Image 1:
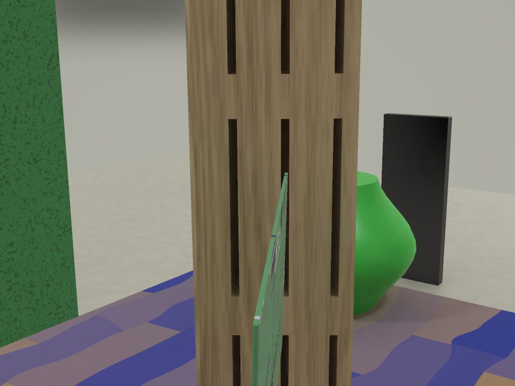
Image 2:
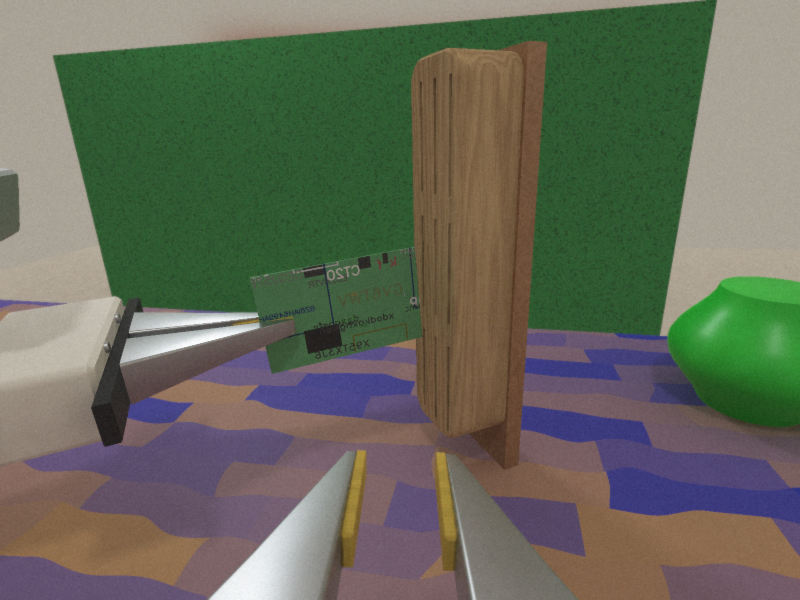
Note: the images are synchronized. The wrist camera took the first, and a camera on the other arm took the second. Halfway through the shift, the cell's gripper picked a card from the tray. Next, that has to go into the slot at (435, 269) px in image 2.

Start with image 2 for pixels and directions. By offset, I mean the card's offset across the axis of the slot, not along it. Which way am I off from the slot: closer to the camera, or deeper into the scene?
Deeper into the scene.
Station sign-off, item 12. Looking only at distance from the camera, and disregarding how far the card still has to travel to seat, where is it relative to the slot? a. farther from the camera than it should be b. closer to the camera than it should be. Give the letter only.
a
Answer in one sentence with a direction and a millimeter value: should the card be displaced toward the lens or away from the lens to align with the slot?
It should be displaced 5 mm toward the lens.
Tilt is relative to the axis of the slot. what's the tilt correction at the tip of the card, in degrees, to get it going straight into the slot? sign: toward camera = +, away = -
-6°
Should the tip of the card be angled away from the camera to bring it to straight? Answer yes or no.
yes
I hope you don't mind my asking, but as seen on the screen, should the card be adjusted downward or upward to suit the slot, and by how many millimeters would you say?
Upward, 12 mm
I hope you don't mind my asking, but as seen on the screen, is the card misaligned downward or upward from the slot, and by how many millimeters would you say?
Downward, 12 mm
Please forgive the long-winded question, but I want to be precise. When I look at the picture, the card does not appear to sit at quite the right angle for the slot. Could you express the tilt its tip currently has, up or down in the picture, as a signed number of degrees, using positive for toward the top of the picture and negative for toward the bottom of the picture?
+3°
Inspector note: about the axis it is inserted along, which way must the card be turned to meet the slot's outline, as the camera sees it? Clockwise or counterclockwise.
counterclockwise
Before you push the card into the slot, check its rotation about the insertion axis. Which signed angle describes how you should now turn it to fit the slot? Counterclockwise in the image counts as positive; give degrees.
+2°
